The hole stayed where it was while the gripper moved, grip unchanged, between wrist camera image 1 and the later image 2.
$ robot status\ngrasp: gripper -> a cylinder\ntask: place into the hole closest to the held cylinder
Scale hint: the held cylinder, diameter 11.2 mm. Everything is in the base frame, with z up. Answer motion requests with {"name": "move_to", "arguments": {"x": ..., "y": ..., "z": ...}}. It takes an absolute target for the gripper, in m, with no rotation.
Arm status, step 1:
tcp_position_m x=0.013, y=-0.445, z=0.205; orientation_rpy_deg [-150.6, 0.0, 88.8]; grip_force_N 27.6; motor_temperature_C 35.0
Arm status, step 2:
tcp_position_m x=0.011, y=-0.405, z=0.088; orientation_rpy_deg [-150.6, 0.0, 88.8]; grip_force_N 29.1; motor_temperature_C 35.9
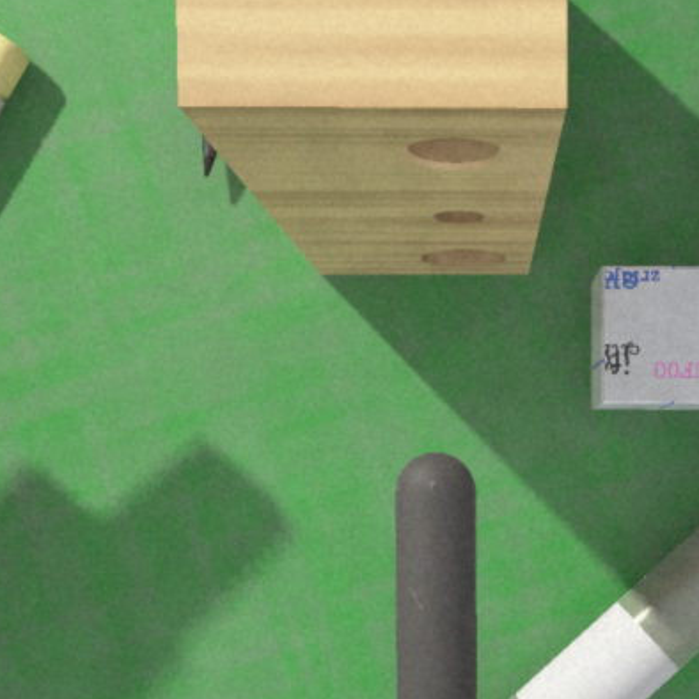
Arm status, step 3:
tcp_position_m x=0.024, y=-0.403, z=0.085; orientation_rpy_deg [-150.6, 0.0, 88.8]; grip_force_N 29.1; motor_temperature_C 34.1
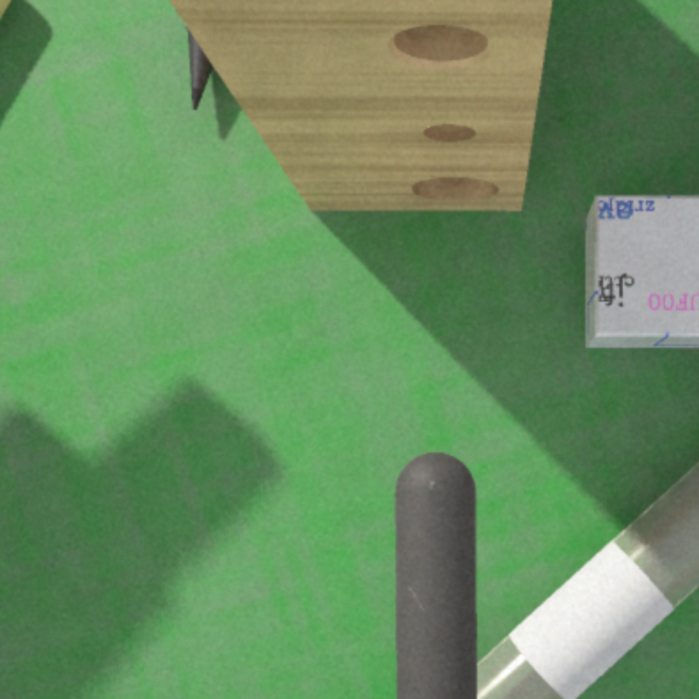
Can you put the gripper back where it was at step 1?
{"name": "move_to", "arguments": {"x": 0.013, "y": -0.445, "z": 0.205}}
